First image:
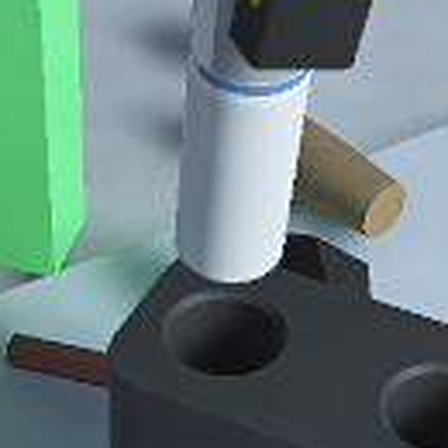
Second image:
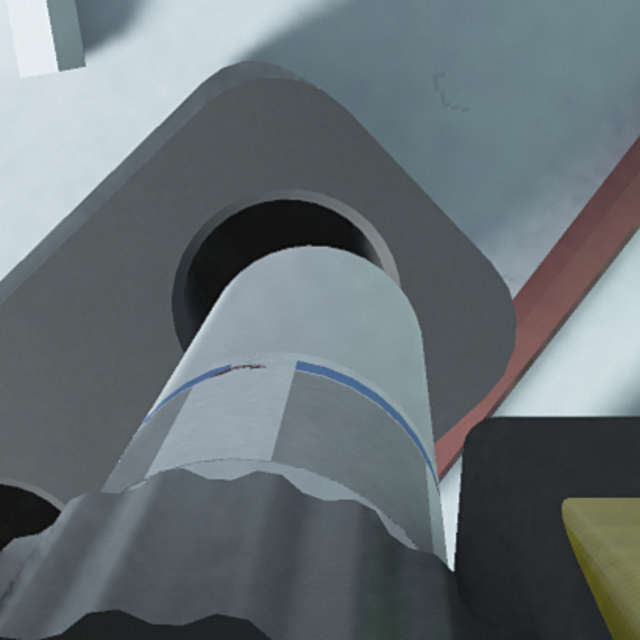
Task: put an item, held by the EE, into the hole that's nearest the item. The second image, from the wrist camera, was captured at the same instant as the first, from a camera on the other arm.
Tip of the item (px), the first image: (228, 245)
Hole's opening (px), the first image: (224, 332)
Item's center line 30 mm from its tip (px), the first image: (244, 104)
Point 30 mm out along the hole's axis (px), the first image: (231, 190)
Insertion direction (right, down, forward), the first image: [-0.03, 0.70, 0.72]
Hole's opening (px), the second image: (286, 303)
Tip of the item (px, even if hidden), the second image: (313, 351)
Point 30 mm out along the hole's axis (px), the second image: (310, 385)
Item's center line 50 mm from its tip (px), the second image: (258, 599)
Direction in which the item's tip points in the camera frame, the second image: [0.12, -0.20, 0.97]
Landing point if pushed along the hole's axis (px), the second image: (299, 306)
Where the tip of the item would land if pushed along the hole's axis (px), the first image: (224, 327)
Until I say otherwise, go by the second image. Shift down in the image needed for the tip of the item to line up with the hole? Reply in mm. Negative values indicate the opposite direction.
-0.3
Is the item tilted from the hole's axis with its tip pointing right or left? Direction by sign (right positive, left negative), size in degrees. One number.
7
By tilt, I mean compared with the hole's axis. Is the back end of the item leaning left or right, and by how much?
Left, 7°
